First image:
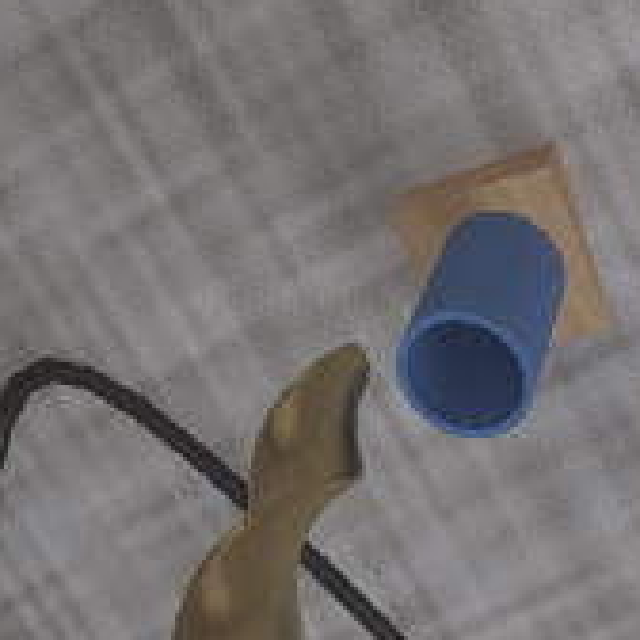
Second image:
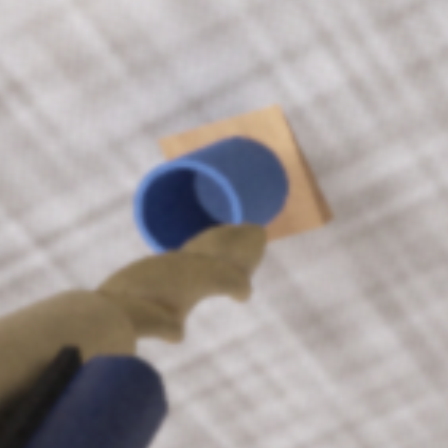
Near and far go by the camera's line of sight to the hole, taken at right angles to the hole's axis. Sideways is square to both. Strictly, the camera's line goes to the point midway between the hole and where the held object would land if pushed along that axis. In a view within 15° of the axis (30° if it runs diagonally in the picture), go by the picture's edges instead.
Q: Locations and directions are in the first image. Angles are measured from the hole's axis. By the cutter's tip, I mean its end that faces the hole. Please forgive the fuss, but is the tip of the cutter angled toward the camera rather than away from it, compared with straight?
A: Yes
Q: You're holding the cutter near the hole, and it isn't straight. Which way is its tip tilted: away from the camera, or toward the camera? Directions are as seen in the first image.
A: toward
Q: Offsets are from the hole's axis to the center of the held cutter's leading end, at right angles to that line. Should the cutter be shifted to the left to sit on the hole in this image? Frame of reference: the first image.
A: No
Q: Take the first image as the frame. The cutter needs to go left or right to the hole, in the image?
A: Right
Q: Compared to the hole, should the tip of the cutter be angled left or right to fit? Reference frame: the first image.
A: Right.
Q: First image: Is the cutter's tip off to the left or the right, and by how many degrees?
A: The left, 2°
